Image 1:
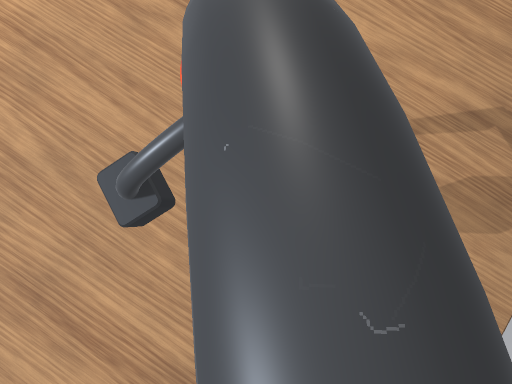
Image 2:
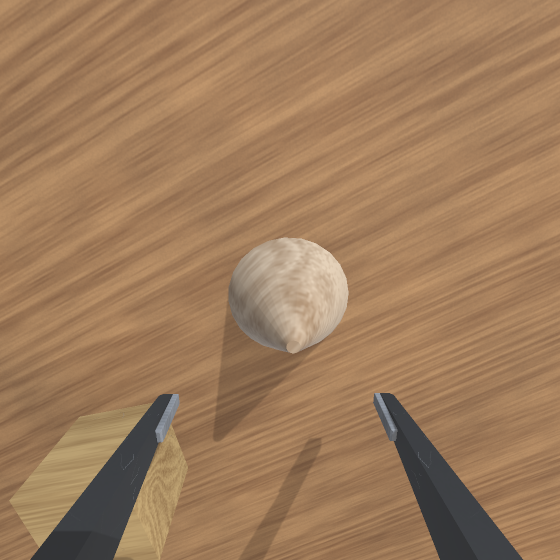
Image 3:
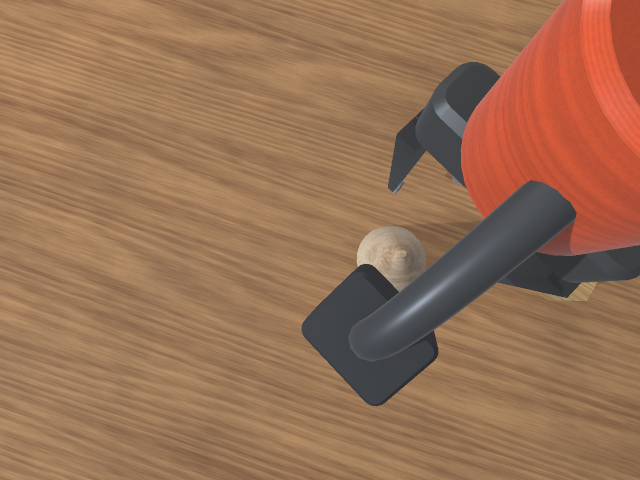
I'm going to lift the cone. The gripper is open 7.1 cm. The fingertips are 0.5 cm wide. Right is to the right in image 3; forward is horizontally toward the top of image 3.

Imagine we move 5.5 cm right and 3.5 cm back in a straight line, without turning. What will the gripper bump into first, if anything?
Nothing
